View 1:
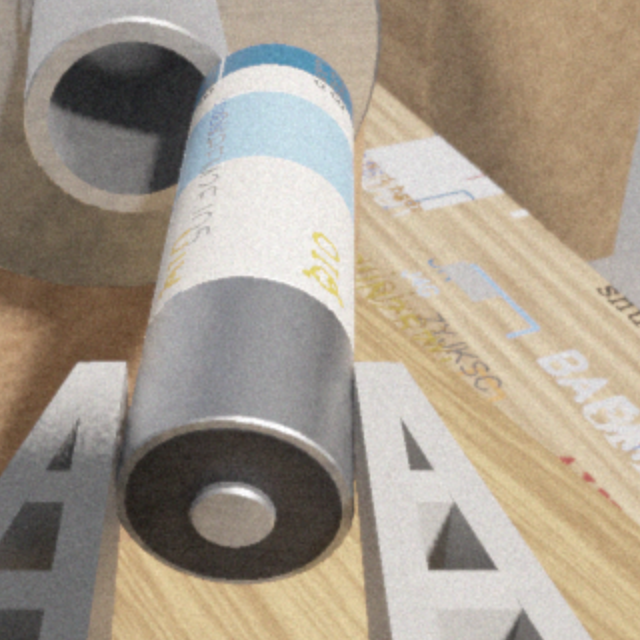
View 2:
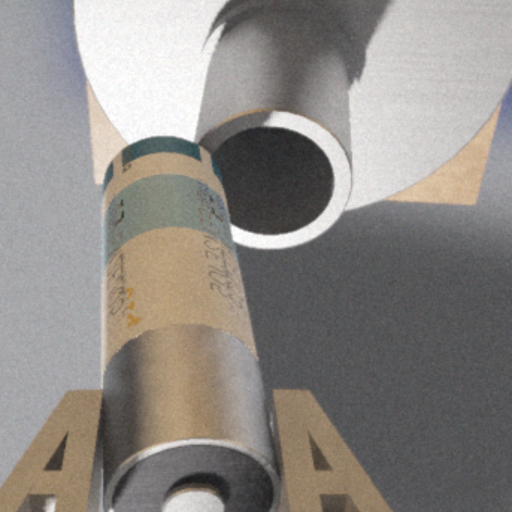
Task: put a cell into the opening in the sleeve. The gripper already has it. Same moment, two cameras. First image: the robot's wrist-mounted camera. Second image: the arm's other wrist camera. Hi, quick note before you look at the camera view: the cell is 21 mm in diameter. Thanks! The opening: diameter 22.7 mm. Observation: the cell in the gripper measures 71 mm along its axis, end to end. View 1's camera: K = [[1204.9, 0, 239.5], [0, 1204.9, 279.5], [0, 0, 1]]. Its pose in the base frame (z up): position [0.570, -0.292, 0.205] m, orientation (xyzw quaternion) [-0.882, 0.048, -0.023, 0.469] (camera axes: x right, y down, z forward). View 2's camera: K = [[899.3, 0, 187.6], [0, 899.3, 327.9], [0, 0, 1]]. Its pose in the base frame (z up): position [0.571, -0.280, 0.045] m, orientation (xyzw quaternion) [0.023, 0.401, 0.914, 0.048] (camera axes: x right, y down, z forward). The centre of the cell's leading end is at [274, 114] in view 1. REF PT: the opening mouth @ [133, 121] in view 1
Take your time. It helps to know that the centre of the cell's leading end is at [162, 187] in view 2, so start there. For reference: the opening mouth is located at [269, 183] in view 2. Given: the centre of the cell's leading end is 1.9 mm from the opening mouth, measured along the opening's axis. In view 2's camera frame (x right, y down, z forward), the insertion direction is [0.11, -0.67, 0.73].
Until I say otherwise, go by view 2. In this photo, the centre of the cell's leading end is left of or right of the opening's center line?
left
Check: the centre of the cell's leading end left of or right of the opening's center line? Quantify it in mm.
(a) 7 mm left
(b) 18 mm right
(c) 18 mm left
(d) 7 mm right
c
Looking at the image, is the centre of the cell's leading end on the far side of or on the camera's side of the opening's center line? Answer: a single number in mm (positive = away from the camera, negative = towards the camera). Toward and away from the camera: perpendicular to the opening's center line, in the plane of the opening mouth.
3
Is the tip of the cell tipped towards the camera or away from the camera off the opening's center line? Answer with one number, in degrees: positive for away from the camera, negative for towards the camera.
3.8
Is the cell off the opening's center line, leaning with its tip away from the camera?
yes
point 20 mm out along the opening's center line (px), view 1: [138, 196]
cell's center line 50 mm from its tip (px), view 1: [248, 358]
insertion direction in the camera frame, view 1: [-0.11, -0.56, 0.82]
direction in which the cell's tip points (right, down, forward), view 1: [0.07, -0.60, 0.80]
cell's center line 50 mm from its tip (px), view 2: [181, 383]
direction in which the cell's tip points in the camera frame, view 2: [-0.07, -0.64, 0.76]
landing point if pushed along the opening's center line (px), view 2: [163, 181]
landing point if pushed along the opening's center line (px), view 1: [272, 108]
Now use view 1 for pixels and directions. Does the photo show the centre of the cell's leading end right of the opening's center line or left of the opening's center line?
right
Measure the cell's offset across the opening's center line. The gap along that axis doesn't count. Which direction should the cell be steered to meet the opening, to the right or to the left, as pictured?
It should be steered to the left.
